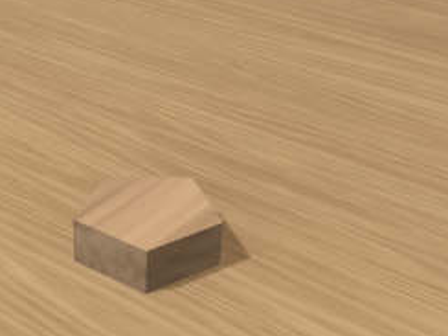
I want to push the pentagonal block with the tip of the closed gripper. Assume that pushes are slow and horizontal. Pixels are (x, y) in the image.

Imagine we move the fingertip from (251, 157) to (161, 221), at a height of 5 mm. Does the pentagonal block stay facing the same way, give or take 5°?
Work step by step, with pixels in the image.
In the image, it goes mostly left.
The center of mass is at (147, 229).
The push's line passes through the center of mass.
Pushing left, through the center of mass, slides it with almost no turn.
Answer: Yes.
